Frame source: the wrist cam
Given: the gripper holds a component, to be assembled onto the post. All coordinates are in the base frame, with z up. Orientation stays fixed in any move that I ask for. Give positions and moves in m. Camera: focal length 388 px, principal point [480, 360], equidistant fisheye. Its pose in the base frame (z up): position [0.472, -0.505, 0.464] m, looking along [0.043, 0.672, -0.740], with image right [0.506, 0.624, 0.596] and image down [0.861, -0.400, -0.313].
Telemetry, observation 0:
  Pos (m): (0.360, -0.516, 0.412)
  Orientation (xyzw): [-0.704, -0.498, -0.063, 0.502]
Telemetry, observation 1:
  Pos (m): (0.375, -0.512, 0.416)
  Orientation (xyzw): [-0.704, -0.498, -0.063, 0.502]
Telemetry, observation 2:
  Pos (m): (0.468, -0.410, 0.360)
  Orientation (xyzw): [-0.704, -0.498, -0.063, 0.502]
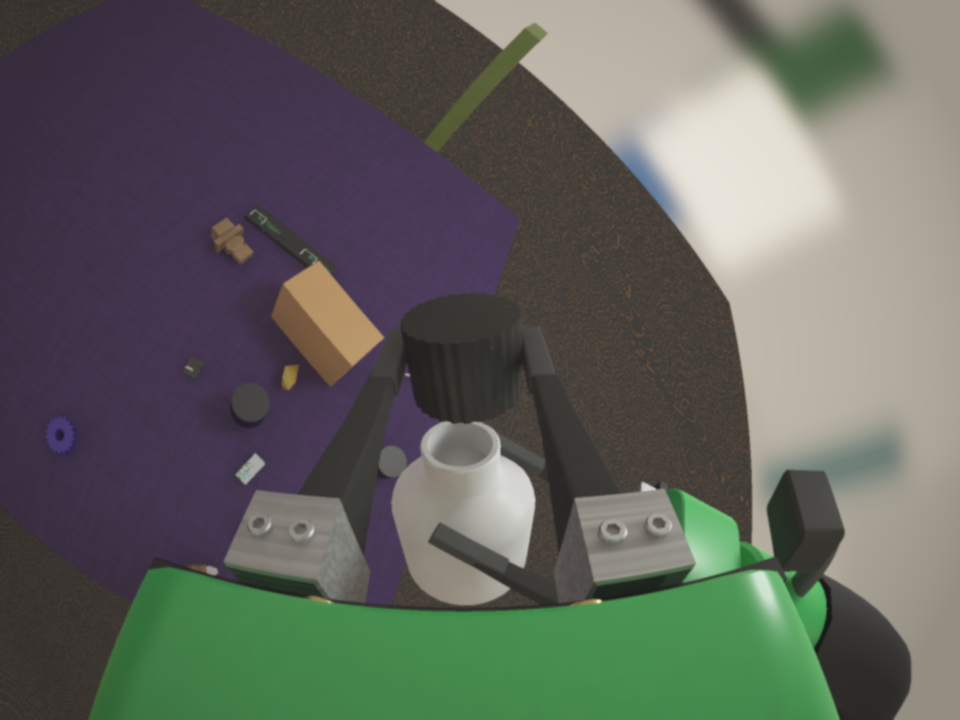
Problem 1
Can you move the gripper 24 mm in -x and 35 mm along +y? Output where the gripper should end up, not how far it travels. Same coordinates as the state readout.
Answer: (0.444, -0.375, 0.360)

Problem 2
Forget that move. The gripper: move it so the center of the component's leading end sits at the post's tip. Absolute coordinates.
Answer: (0.487, -0.411, 0.338)

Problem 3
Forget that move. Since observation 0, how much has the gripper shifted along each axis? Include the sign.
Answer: (0.108, 0.106, -0.052)
